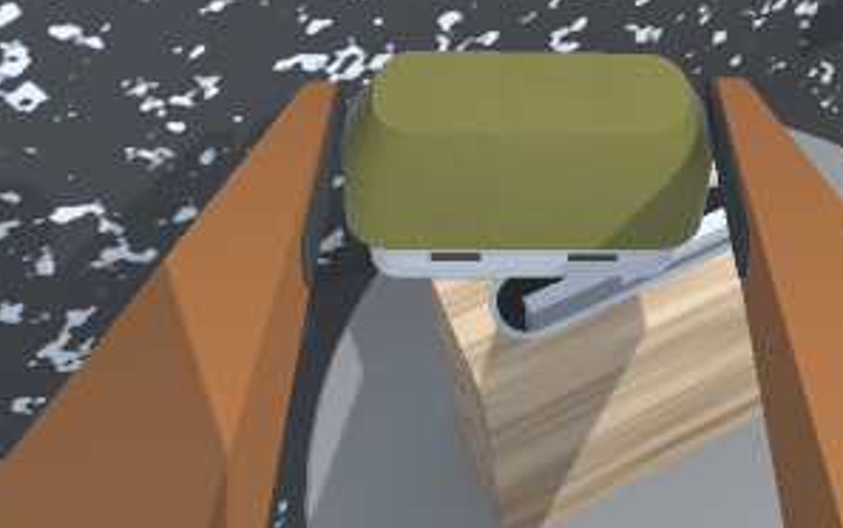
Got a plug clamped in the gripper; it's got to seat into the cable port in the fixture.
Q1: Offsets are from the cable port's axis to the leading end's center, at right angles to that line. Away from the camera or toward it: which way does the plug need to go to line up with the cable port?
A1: away

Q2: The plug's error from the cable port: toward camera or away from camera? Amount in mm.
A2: Toward camera, 4 mm.

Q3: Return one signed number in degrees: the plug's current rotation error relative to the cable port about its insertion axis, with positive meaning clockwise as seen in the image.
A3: 24

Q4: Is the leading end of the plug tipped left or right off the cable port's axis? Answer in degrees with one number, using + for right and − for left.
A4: -5

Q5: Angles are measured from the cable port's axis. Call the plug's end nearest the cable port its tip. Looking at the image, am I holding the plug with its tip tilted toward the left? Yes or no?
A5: Yes

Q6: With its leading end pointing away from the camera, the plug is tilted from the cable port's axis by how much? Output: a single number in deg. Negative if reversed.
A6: -3

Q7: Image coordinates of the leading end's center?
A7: (523, 249)

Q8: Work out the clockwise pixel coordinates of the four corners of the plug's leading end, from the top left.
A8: (375, 220), (668, 221), (674, 278), (369, 278)

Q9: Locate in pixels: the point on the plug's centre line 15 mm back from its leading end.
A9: (528, 158)

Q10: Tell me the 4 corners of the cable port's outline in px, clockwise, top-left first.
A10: (487, 286), (735, 176), (768, 224), (513, 342)

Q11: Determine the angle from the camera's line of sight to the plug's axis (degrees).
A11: 35

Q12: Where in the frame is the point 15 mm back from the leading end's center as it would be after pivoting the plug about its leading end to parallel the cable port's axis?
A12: (515, 165)

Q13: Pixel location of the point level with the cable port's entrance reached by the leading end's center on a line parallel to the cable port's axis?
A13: (527, 294)
